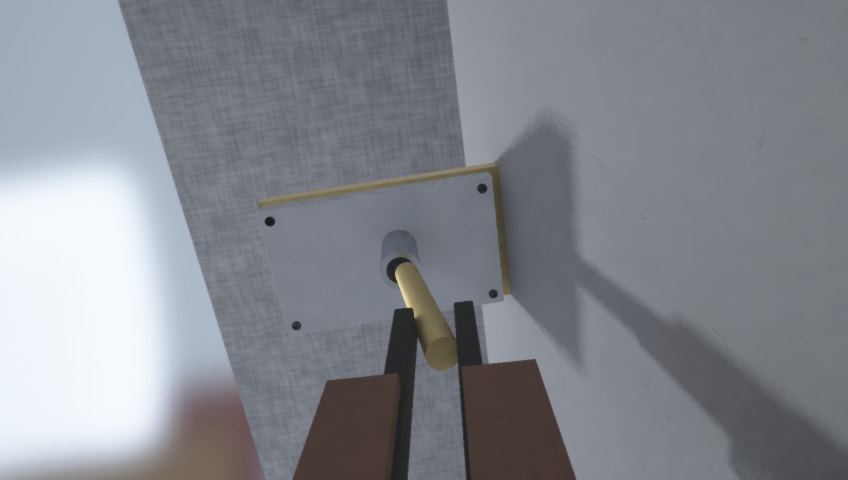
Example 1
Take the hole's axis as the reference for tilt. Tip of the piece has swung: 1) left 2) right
1

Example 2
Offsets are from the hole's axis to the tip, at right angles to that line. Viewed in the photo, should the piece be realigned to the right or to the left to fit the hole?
Left

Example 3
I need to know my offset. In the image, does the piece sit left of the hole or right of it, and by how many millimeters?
Right of it, 2.5 mm

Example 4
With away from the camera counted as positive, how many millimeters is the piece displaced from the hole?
-3.5 mm

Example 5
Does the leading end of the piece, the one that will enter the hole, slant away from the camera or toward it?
away
